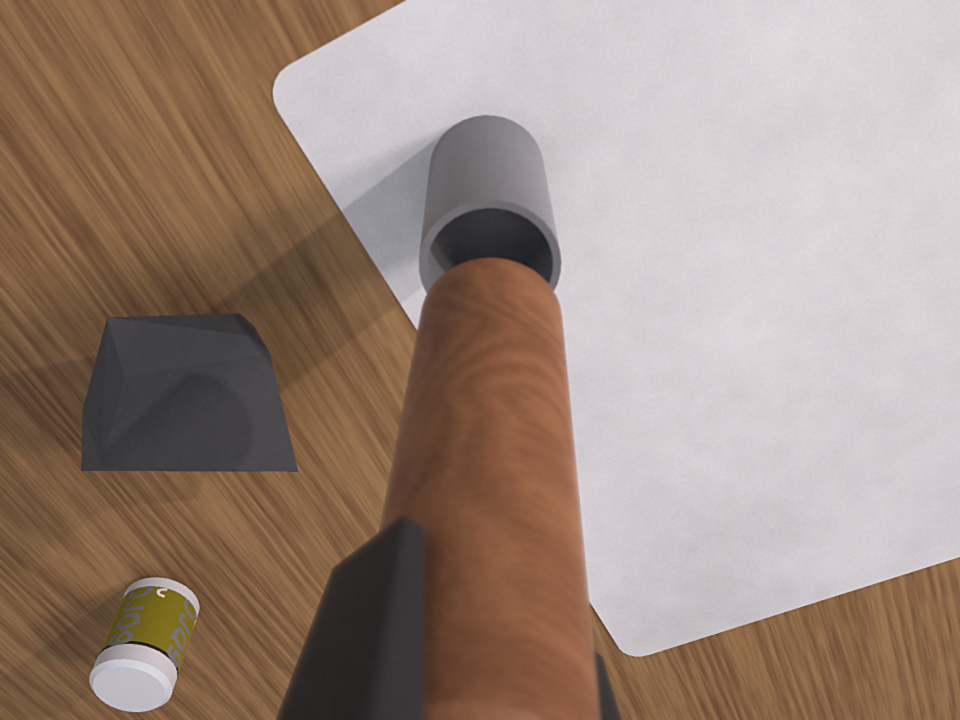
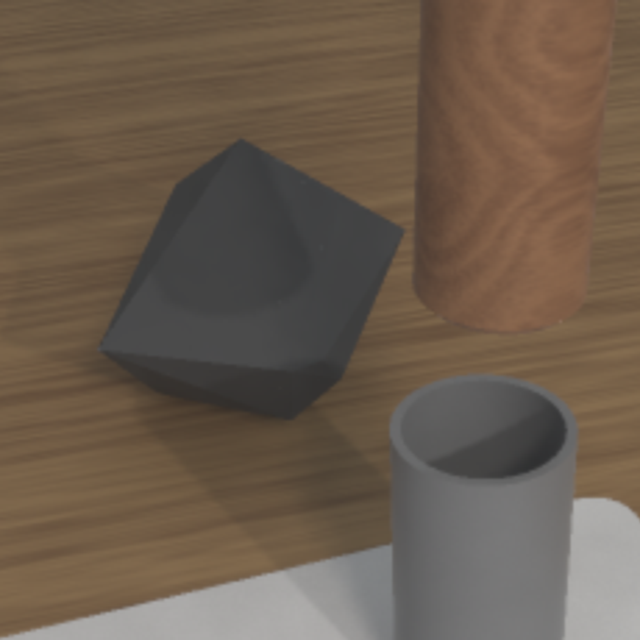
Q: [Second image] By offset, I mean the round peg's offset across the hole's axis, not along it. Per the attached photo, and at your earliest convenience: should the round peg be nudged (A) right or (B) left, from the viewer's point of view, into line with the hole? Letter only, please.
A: B
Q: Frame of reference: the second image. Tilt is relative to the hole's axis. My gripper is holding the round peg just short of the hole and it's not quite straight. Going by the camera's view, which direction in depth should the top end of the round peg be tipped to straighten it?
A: Toward the camera
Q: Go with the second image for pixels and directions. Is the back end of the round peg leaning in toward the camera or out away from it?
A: away
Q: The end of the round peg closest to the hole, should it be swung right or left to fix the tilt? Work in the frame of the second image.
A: It should be swung right.
